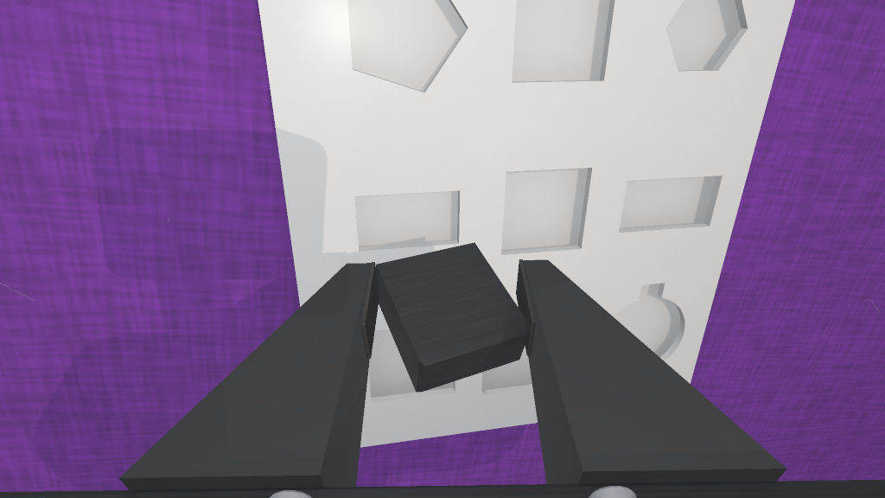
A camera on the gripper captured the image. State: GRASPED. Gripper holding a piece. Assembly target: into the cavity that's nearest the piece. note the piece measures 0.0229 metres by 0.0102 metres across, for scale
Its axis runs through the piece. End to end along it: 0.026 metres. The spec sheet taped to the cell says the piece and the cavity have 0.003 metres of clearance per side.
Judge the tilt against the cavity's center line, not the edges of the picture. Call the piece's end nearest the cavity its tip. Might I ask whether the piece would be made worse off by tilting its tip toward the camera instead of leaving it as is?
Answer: Yes

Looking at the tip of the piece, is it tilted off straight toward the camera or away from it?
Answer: Toward

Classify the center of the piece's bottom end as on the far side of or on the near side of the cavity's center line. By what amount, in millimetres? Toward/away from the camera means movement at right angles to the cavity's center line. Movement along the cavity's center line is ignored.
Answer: Near side, 1.1 mm

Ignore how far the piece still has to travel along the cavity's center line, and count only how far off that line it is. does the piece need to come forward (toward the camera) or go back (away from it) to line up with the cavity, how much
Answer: back, 1.1 mm

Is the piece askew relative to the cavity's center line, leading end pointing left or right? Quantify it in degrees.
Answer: Left, 8°

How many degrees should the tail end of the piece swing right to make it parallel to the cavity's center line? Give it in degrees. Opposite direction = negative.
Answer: -8

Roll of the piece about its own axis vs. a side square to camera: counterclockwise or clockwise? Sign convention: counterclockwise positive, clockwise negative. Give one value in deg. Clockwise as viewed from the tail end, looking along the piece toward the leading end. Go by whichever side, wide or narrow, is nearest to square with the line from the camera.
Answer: -24
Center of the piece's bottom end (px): (424, 267)
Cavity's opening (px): (409, 221)
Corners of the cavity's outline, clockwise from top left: (354, 196), (460, 190), (458, 243), (358, 251)
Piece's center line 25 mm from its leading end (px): (472, 356)
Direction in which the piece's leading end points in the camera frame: [-0.39, -0.66, 0.64]
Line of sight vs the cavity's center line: 22°
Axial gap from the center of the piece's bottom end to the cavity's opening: 30.9 mm
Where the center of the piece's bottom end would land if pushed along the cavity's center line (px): (407, 217)
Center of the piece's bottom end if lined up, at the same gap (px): (425, 271)
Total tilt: 24°
